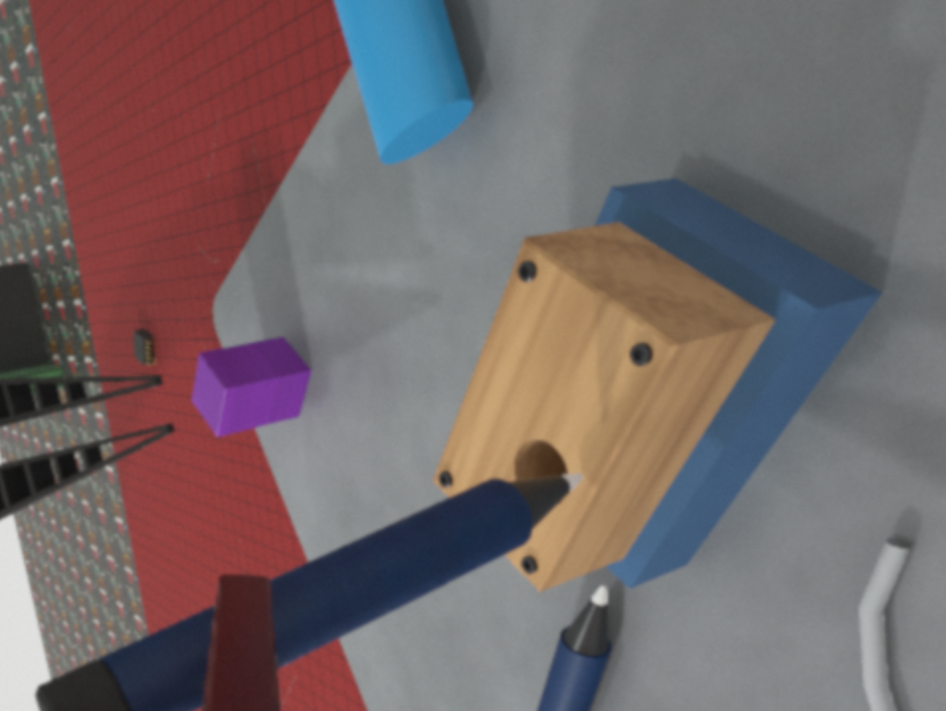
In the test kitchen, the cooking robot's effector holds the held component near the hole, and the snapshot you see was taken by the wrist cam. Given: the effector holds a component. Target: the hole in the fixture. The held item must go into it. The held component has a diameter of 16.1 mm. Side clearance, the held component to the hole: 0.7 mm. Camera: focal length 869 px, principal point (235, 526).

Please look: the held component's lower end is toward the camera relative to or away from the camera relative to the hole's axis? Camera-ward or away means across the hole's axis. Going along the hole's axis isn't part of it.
Toward

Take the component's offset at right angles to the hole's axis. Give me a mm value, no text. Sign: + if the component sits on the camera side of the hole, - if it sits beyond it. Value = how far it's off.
17.7

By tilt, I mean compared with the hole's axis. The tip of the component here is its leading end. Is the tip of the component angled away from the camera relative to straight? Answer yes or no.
no

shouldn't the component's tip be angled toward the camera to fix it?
no

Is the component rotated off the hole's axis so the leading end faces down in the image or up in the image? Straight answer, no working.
Up

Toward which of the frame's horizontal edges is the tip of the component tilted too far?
Toward the top edge
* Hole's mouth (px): (540, 474)
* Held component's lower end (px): (580, 476)
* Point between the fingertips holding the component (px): (241, 625)
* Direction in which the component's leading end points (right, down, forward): [0.86, -0.36, 0.36]
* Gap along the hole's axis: 6.3 mm
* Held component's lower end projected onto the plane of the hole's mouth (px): (599, 470)
